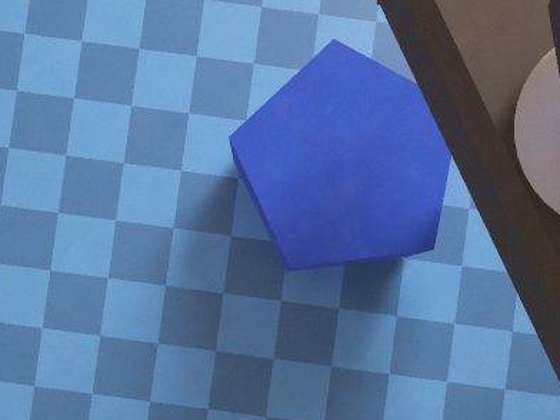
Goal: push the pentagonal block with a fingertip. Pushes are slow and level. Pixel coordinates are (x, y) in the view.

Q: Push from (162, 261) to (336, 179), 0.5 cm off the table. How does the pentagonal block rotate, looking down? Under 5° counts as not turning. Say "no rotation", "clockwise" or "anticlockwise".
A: no rotation
